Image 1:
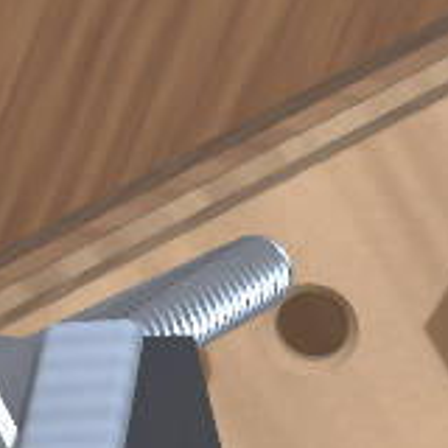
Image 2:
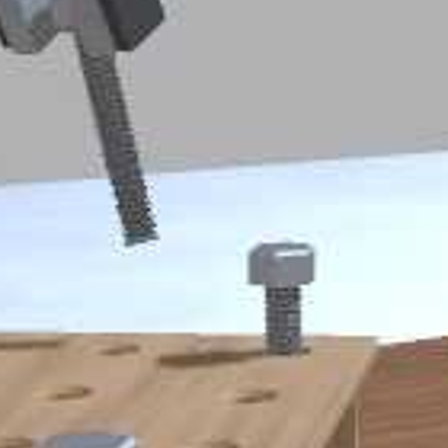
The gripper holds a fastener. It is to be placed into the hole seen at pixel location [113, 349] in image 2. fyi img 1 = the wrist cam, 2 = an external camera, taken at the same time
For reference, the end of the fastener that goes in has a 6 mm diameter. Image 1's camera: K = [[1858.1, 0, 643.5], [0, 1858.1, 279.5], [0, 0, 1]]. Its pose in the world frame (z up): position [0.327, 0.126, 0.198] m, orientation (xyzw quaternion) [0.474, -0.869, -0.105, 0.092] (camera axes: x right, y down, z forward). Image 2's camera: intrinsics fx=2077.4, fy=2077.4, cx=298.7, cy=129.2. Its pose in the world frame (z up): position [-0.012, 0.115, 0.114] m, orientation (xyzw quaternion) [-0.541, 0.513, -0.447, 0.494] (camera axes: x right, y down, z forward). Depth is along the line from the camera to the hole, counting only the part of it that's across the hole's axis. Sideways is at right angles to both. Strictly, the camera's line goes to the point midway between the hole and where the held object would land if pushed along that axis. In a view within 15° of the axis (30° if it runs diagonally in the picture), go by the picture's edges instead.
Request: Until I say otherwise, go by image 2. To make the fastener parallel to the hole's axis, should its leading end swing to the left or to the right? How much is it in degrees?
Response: 12 deg left
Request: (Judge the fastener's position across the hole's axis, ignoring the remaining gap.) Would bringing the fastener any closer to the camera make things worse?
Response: No
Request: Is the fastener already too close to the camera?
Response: No
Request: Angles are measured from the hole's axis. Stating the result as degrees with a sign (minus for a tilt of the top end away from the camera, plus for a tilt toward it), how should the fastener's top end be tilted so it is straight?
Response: +13°
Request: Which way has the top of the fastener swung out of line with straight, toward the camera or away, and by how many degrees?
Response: Away from the camera, 13°
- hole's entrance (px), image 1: (310, 329)
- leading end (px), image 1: (259, 270)
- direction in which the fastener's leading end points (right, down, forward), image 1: [0.25, -0.23, 0.94]
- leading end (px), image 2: (142, 242)
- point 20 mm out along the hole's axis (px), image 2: (109, 220)
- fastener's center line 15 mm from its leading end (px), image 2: (119, 149)
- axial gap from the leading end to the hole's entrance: 0.0151 m
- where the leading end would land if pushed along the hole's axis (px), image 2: (145, 336)
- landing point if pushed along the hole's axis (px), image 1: (284, 223)
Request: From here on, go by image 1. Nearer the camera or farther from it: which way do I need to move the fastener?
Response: Farther from it.
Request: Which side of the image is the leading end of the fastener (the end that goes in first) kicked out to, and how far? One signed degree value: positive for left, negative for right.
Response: -17°
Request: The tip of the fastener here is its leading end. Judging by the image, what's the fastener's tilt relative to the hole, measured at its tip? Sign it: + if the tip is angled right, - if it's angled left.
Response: 17°
